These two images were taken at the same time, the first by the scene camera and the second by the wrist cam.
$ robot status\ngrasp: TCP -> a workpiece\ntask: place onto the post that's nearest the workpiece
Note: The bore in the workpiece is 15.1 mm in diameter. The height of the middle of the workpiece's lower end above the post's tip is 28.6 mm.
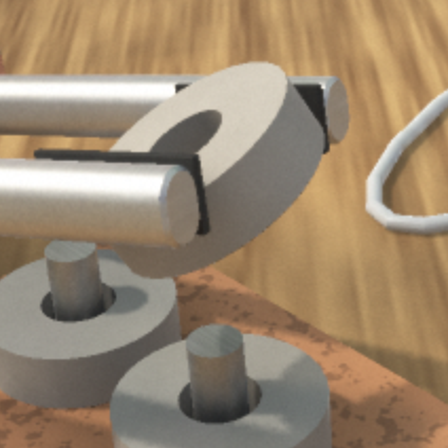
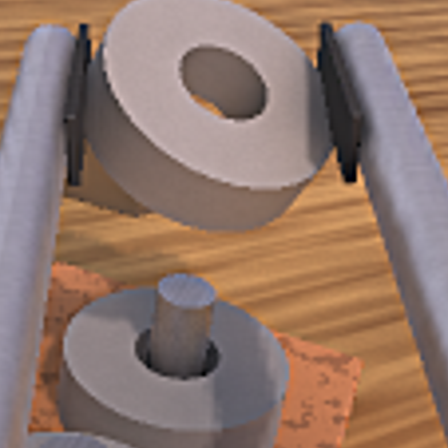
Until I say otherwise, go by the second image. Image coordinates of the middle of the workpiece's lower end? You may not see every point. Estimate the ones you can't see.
[193, 129]
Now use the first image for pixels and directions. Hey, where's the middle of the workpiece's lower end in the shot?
[223, 194]
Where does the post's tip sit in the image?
[214, 340]
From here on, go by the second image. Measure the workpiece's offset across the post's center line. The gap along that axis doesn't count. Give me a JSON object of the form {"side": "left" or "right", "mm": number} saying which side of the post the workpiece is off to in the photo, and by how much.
{"side": "left", "mm": 3.3}
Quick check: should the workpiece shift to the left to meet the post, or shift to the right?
It should shift to the right.
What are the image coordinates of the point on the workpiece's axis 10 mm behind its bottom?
[218, 90]
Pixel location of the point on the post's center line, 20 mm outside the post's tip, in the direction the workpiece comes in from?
[204, 186]
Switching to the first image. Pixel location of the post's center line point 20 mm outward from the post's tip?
[204, 243]
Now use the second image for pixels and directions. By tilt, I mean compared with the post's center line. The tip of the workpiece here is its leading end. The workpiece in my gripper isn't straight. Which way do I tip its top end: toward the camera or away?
Away from the camera.
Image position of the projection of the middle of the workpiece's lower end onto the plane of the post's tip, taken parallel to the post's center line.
[169, 279]
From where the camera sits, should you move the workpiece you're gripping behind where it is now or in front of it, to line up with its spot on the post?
In front
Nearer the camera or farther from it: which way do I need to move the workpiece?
Nearer the camera.
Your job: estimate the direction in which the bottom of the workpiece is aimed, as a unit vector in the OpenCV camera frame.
[-0.38, 0.65, 0.65]
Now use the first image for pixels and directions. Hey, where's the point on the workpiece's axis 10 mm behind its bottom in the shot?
[190, 149]
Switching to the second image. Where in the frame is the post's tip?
[187, 290]
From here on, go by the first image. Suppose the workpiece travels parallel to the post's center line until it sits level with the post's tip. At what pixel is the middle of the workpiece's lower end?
[236, 334]
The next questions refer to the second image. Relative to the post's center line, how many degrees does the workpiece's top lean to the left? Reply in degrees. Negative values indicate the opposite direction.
-17
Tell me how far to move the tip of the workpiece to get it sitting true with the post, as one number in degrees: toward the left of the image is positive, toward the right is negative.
-17°
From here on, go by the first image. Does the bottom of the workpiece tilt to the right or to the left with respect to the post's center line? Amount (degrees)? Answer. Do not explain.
29° right
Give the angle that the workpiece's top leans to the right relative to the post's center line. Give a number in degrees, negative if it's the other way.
-29
